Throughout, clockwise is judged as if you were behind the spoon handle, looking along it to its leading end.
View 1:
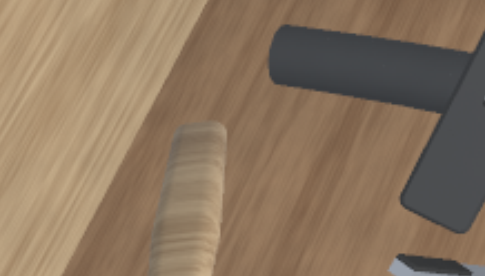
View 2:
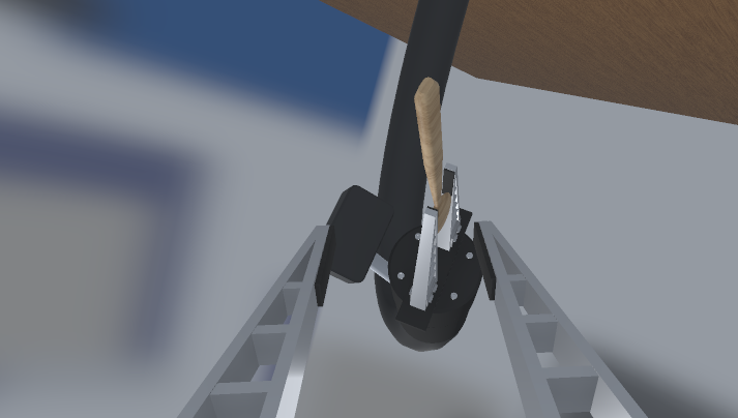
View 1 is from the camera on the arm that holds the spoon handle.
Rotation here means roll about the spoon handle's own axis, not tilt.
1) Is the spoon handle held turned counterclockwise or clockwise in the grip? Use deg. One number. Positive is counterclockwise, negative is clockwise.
8
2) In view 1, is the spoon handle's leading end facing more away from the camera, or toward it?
away
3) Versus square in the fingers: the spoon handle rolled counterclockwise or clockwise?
counterclockwise
